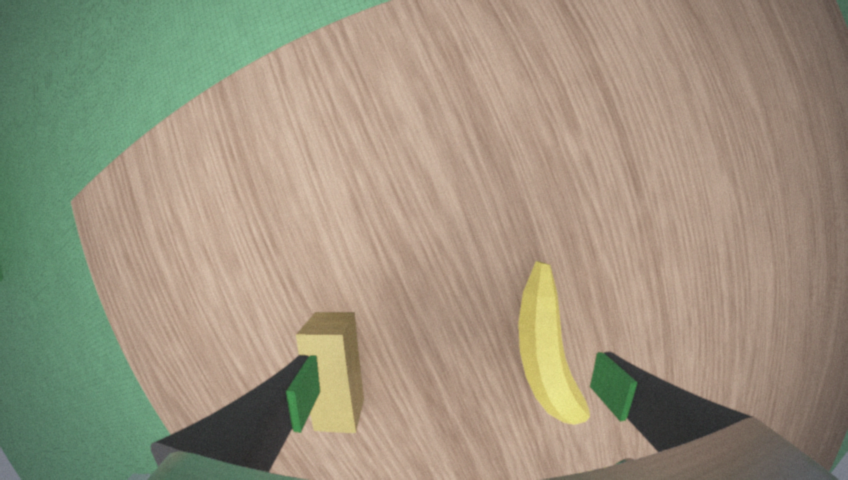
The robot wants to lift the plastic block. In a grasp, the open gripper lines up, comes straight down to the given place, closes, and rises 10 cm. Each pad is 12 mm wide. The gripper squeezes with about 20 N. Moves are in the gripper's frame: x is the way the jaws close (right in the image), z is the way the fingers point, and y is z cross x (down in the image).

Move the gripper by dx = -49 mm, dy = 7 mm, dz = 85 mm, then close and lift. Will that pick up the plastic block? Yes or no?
No

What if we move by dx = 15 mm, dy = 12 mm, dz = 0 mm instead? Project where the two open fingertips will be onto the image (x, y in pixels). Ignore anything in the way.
(372, 410) and (623, 394)

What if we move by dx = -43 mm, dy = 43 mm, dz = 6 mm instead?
(228, 448) and (443, 471)

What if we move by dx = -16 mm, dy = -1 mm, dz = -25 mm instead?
(229, 413) and (580, 422)

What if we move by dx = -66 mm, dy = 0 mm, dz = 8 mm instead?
(160, 337) and (374, 363)

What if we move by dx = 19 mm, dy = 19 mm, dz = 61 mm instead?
(397, 348) and (565, 344)

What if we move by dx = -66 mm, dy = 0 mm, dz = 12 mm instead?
(165, 333) and (374, 357)

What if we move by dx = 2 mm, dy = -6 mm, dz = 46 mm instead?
(353, 305) and (550, 306)

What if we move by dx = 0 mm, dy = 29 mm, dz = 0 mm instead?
(328, 448) and (574, 441)
